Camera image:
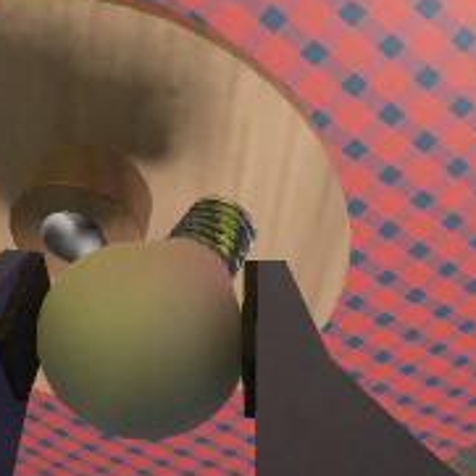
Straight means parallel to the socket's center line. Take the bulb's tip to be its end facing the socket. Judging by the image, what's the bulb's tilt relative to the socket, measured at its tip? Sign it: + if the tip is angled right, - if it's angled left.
18.5°
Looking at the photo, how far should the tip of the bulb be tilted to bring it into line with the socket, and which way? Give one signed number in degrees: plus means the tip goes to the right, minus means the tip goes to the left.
-18.5°
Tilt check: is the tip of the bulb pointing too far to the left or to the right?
right
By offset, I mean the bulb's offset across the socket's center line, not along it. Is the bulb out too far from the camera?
No
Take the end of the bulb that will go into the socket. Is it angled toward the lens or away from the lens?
Toward the lens
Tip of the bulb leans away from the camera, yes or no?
No
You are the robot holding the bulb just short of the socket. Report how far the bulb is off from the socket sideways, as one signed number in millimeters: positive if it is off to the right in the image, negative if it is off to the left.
+24 mm
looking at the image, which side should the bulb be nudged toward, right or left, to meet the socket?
left
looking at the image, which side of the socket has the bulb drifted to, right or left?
right
